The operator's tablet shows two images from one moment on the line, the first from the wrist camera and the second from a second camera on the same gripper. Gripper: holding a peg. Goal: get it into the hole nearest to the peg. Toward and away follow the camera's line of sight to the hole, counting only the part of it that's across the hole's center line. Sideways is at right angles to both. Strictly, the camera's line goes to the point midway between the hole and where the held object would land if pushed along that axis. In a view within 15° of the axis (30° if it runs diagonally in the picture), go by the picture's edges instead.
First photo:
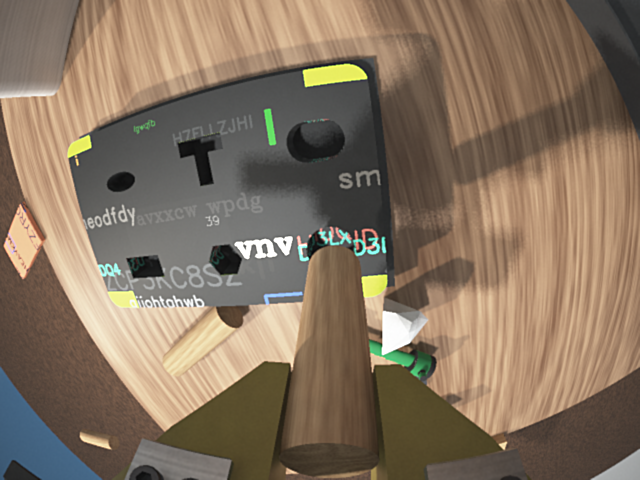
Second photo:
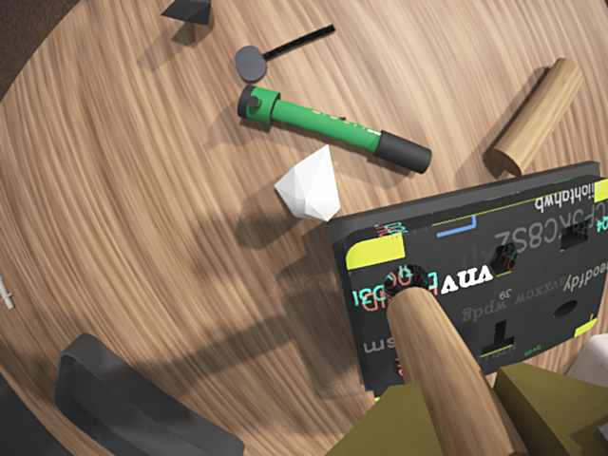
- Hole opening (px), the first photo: (330, 250)
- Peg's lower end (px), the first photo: (334, 268)
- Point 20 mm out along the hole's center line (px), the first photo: (327, 271)
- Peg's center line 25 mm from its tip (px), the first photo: (333, 313)
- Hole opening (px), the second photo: (406, 286)
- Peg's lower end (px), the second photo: (412, 311)
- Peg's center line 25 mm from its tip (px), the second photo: (429, 349)
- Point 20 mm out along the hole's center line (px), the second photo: (419, 312)
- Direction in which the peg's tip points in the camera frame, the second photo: [0.12, -0.19, 0.97]
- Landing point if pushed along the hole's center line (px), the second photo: (401, 288)
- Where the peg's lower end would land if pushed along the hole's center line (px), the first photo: (336, 249)
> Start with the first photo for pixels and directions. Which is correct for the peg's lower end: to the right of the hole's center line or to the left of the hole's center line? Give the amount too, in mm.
Right, 2 mm
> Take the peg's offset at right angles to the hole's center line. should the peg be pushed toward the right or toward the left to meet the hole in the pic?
toward the left
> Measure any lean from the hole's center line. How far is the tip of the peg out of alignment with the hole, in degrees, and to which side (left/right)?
2 degrees, left
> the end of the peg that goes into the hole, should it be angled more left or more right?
right
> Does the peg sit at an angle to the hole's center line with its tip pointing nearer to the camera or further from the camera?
Nearer
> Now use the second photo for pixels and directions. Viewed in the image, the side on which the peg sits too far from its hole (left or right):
Left
